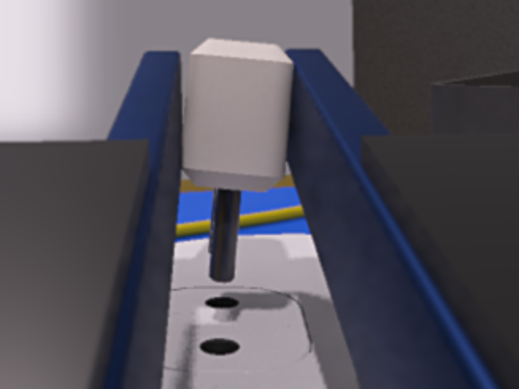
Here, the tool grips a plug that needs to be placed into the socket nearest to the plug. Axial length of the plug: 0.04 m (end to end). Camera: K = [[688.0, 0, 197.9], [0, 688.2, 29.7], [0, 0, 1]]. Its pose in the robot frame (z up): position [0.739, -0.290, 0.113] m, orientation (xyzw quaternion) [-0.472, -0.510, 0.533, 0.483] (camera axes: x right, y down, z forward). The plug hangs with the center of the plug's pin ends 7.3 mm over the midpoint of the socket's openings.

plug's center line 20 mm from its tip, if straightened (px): (218, 155)
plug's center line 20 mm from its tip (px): (229, 155)
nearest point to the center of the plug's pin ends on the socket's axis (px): (220, 279)
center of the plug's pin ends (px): (219, 266)
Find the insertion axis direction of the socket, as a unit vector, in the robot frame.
[0.00, 0.00, -1.00]
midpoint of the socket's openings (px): (220, 322)
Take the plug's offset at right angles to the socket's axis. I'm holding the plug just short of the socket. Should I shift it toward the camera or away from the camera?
I should shift it toward the camera.
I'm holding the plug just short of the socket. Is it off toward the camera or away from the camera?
It's off away from the camera.
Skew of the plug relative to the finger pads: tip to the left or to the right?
left
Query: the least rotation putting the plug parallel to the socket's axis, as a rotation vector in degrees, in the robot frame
[6, 5, 0]
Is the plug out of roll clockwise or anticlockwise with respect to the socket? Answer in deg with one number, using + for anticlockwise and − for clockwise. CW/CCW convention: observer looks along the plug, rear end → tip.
2
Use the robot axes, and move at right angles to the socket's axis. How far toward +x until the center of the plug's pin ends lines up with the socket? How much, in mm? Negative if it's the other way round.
7
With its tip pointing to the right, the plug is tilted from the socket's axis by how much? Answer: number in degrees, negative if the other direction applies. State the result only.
-6
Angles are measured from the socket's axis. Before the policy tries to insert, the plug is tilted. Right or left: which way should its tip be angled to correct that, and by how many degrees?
Right, 6 degrees
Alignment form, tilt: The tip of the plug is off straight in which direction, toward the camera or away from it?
The tip is off straight by 4° toward the camera.
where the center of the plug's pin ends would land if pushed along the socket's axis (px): (220, 308)
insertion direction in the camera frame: [0.01, 1.00, -0.03]
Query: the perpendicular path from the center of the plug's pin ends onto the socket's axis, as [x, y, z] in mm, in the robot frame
[6.8, 0.5, 0.0]
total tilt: 7°
